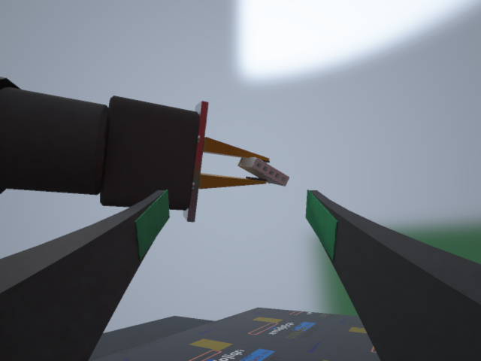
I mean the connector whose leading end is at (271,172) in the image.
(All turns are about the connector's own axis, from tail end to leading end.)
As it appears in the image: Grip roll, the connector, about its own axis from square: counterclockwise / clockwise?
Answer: clockwise
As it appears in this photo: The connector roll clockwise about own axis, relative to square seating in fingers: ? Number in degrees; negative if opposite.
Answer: 21
